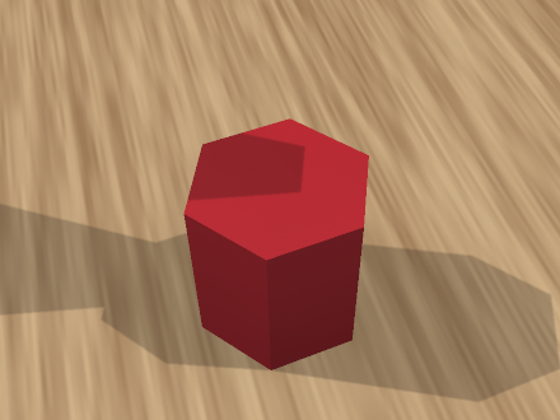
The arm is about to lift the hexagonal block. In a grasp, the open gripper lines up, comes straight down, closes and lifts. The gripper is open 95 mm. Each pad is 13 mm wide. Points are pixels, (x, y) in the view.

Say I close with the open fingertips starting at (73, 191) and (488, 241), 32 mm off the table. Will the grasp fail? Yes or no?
No
